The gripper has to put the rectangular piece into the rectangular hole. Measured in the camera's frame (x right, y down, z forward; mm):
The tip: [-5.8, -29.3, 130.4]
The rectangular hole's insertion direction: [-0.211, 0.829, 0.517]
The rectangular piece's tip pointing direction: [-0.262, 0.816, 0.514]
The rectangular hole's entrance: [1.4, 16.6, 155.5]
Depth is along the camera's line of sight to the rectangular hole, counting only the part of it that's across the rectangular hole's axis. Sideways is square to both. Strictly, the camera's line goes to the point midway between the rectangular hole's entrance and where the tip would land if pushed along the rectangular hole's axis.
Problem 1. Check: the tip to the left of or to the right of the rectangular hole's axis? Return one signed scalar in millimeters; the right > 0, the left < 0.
-18.3
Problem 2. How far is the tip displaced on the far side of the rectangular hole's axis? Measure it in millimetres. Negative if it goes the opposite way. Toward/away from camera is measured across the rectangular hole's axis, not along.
1.2
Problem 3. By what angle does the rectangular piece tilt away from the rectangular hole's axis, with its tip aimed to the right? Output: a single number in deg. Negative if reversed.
-3
